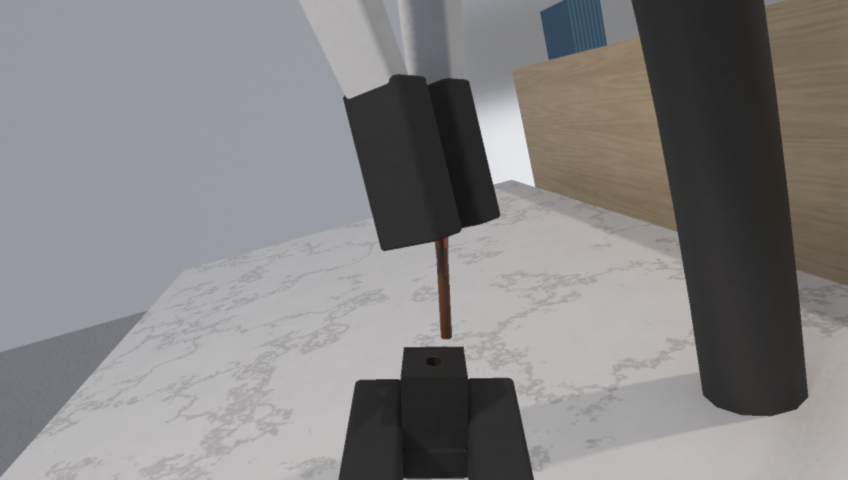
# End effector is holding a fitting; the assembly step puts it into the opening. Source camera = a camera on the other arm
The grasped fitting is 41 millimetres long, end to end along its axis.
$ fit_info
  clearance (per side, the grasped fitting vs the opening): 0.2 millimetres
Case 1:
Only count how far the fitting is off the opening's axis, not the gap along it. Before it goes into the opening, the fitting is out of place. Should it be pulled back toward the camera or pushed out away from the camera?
Pulled back
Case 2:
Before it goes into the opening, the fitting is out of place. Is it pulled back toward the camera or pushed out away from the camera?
Pushed out
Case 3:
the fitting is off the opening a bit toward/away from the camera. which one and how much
away, 9.3 mm
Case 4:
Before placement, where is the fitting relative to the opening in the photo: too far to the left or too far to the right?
It's too far to the right.
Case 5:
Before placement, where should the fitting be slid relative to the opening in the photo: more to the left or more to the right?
It should be slid more to the left.
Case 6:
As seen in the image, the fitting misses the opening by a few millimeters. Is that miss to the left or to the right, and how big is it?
To the right, 2.8 mm
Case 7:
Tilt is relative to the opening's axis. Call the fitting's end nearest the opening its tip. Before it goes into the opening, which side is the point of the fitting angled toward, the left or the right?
It's angled toward the right.
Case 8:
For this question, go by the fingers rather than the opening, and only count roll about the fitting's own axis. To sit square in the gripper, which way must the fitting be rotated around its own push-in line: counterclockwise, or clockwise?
It must be rotated clockwise, by 31 degrees.
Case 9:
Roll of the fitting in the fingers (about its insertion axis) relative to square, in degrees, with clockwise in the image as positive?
-31°
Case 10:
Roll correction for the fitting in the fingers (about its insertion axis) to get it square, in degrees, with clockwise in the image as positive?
31°
